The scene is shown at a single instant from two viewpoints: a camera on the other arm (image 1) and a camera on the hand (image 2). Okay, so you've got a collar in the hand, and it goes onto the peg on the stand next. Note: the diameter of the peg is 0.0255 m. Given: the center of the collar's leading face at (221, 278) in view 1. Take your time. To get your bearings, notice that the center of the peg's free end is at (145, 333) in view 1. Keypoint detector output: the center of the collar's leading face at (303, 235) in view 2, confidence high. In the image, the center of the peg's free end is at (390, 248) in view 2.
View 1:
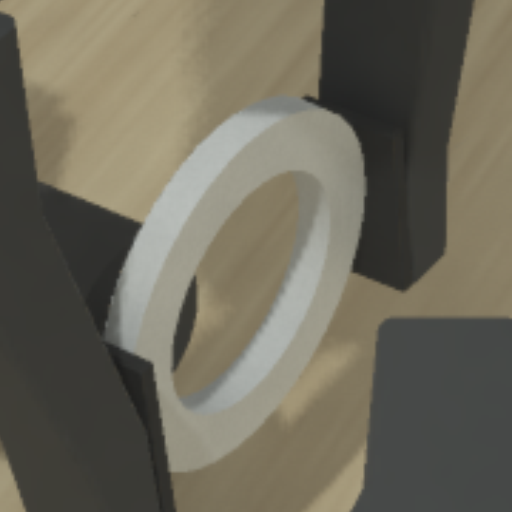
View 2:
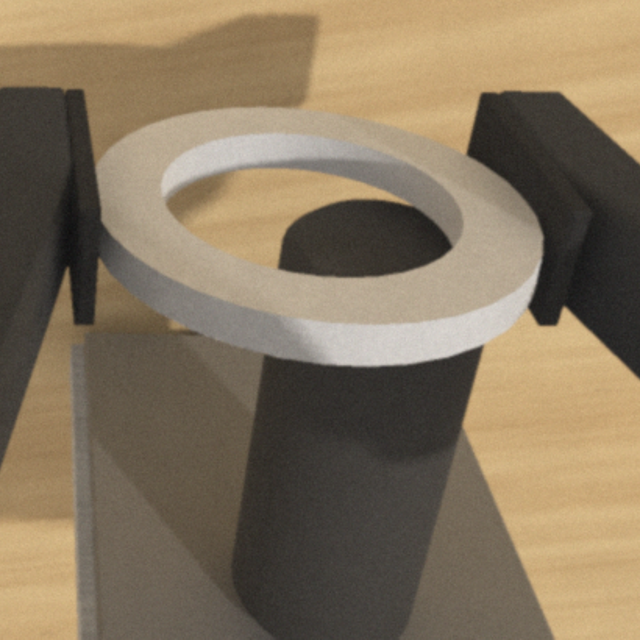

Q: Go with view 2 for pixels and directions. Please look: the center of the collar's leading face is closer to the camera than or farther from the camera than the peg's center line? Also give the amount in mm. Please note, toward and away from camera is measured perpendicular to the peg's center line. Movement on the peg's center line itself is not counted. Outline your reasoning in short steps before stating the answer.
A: View 2: leading end at (303, 235), peg at (390, 248)
View 1: leading end at (221, 278), peg at (145, 333)
Let g be the gap along the axis, d the offset away from view 2's camera, and s the offset to the right in view 2
s ≈ -10.0 mm
In view 2 it looks -0.8 mm out along the axis: 0.83 g + 0.56 d + 0.02 s = -0.8
In view 1 it looks -10.3 mm across the axis (down is positive): 0.87 d + 0.49 s = -10.3
Solving: g = 3.5 mm, d = -6.2 mm
Answer: closer, 6.2 mm
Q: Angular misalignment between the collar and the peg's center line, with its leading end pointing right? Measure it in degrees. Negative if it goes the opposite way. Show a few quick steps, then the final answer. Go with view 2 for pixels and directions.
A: Leading end at (303, 235)
10 mm back along its center line: (313, 158)
If it were straight, that would be at (315, 162)
The difference has a component of 3.1 px left
At about 9.12 px/mm, that's 3.1 / 9.12 = 0.3 mm
Its tail end leans asin(0.3 / 10) = 2° that way, so its leading end points right
Answer: +2
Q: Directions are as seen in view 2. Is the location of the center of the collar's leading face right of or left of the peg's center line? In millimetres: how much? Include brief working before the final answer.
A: Leading end at (303, 235), peg at (390, 248)
Gap along the axis ≈ 3.6 mm
Pushed straight on, it lands at (299, 259)
Its miss has a component of 87.4 px left
Scale that way ≈ 8.75 px/mm
Offset = 87.4 / 8.75 = 10.0 mm
Answer: left, 10.0 mm
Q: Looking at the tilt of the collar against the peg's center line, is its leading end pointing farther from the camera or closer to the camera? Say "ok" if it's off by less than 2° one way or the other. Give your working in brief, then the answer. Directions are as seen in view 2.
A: If it were straight, the collar would be seen about 56° from end-on
It's seen about 61° from end-on
Its tail end leans 61 - 56 = 5° farther from the camera, so its leading end points closer to the camera
Answer: closer
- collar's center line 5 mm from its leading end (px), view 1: (252, 293)
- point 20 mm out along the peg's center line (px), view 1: (272, 388)
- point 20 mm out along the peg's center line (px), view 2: (421, 104)
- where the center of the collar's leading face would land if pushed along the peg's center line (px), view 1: (199, 268)
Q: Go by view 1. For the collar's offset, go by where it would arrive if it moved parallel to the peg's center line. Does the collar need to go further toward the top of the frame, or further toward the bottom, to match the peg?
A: Further toward the bottom
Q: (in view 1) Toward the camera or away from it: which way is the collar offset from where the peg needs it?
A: Away
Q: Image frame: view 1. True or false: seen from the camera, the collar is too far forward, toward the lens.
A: False
